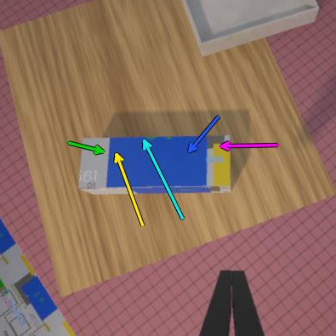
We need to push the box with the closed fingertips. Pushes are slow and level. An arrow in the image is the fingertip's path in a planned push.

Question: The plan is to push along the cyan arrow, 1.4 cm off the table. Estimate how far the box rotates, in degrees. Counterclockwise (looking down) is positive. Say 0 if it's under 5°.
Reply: 0
